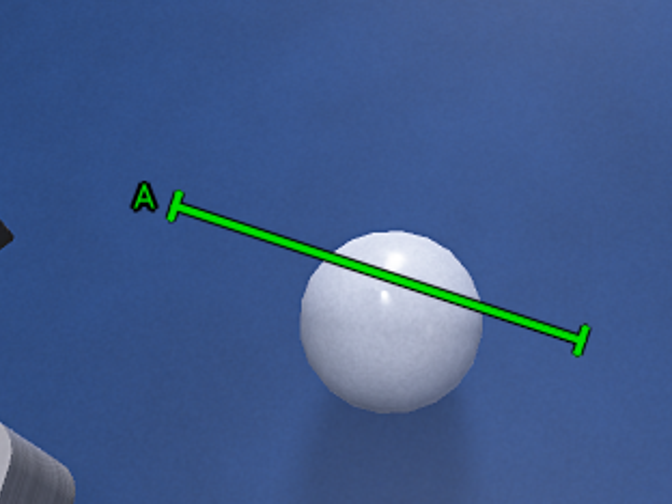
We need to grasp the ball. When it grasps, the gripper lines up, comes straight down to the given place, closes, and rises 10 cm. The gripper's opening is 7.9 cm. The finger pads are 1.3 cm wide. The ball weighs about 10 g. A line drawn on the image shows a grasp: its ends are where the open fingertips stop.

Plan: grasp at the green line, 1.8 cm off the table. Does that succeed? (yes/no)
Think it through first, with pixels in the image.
Open fingertips: [175, 206] and [581, 340]
Way in: clear.
The fingers overlap it by 1.4 cm from their tips.
Width at the pads: 3.1 cm
Once gripped, the pads press on it about 15° from head-on.
Weight: about 10 g
Center of mass: [391, 321], 0.7 cm horizontally from the middle of where it's gripped
The pads can hold that.
Answer: yes
